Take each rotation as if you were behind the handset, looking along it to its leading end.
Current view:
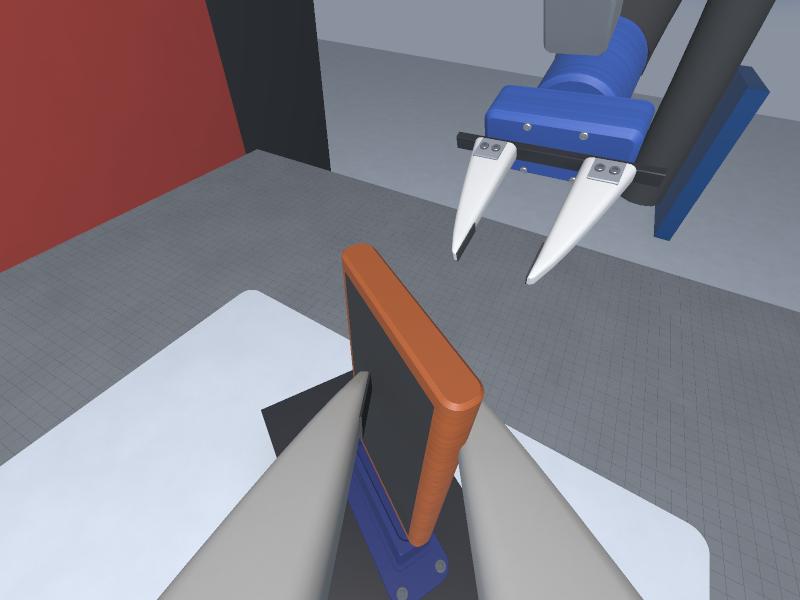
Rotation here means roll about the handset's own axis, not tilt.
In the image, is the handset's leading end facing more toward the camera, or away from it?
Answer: Away
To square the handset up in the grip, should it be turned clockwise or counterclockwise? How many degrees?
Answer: Clockwise, 30 deg
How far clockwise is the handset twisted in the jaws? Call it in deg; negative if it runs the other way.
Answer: -30
